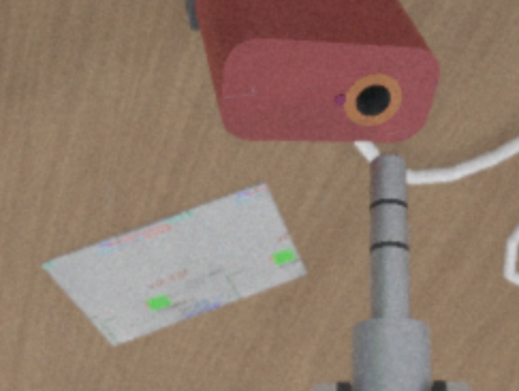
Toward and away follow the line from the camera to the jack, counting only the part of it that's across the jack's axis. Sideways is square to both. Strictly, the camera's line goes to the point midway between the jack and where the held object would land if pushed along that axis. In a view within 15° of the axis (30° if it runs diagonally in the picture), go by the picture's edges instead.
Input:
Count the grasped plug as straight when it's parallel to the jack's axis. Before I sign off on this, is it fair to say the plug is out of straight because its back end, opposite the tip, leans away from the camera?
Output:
Yes

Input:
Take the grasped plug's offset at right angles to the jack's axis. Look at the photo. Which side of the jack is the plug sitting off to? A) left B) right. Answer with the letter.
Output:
A

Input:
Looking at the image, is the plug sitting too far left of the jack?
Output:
Yes

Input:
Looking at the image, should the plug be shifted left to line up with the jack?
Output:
No

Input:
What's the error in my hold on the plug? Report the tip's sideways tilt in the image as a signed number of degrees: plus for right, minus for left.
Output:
21.6°

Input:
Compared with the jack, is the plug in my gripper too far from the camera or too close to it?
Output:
It's too far from the camera.

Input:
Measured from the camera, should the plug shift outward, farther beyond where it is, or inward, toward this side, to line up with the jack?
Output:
Inward

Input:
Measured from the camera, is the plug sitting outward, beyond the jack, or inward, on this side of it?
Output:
Outward
